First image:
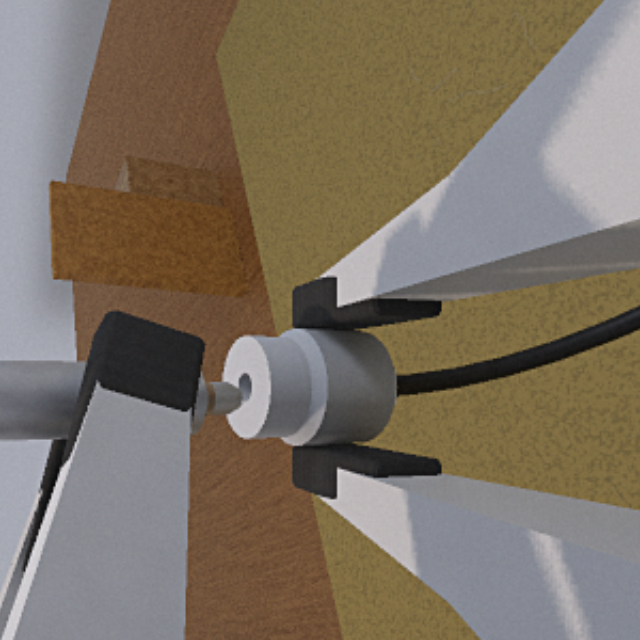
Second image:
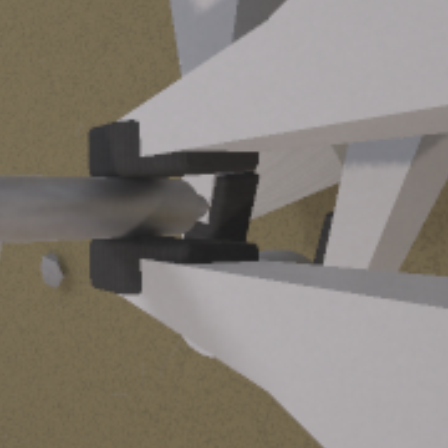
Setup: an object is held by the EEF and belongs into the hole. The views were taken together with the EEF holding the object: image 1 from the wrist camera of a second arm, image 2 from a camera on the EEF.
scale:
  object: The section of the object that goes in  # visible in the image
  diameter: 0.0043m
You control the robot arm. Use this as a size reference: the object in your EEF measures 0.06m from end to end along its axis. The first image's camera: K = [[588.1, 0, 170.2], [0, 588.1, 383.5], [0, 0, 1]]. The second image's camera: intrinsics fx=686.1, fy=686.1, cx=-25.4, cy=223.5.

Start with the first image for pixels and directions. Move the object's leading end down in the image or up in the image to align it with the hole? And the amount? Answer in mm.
2 mm up
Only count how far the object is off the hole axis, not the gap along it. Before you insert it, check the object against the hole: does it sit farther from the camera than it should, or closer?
Closer
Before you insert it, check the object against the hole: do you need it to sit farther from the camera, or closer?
Farther
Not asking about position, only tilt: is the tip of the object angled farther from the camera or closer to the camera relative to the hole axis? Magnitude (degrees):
0°
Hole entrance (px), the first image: [244, 387]
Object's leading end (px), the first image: [237, 398]
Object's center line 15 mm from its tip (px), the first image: [125, 399]
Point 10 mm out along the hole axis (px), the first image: [189, 387]
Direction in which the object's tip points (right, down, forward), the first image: [0.94, 0.00, 0.35]
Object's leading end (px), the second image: [202, 206]
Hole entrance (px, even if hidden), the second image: [210, 310]
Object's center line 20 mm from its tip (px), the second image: [114, 207]
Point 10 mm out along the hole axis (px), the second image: [173, 315]
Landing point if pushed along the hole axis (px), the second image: [246, 206]
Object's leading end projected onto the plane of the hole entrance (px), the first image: [315, 397]
